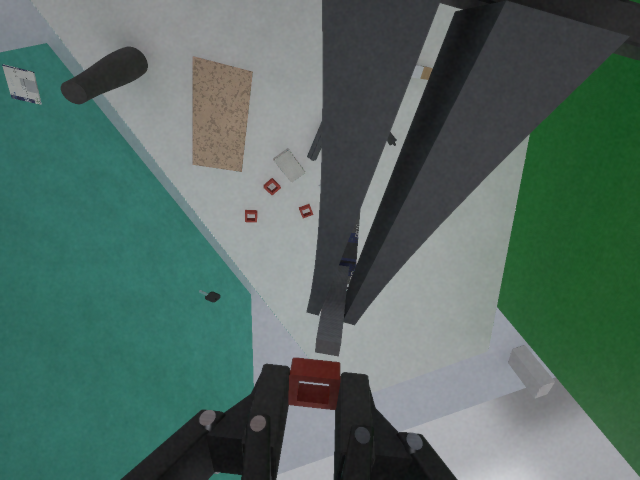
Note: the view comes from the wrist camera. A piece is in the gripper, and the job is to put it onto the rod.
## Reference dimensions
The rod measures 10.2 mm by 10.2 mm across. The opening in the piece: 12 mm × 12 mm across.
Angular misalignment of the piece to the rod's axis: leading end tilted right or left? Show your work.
Leading end at (315, 374)
10 mm back along its center line: (312, 399)
If it were straight, that would be at (310, 401)
The difference has a component of 1.8 px right
At about 2.72 px/mm, that's 1.8 / 2.72 = 0.7 mm
Its tail end leans asin(0.7 / 10) = 4° that way, so its leading end points left
So: Left

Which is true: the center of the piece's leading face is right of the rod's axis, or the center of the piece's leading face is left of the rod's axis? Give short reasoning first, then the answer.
Leading end at (315, 374), rod at (327, 348)
Gap along the axis ≈ 9.4 mm
Pushed straight on, it lands at (318, 352)
Its miss has a component of 8.1 px left
Scale that way ≈ 2.4 px/mm
Offset = 8.1 / 2.4 = 3.4 mm
So: Left

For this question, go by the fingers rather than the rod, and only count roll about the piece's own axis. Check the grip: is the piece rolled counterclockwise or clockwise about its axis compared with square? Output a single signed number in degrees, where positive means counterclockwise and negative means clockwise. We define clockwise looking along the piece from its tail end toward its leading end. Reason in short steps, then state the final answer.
Across its leading end, its midline runs from (291, 372) to (338, 377)
Square in the fingers, that would run from (291, 372) to (338, 377)
So it's rolled about 0°
So: 0

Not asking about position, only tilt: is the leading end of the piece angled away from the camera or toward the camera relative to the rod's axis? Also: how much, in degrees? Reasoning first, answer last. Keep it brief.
If it were straight, the piece would be seen about 64° from end-on
It's seen about 54° from end-on
Its tail end leans 64 - 54 = 10° toward the camera, so its leading end points away from the camera
So: 10 degrees away

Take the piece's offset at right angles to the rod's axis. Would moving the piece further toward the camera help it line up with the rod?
Yes

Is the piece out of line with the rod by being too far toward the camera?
No
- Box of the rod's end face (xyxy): [314, 339, 341, 356]
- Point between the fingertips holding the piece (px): (313, 389)
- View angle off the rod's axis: 60 degrees
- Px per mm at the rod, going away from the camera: 1.3
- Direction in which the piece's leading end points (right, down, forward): [0.07, -0.48, 0.88]
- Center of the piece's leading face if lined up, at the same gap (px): (324, 370)
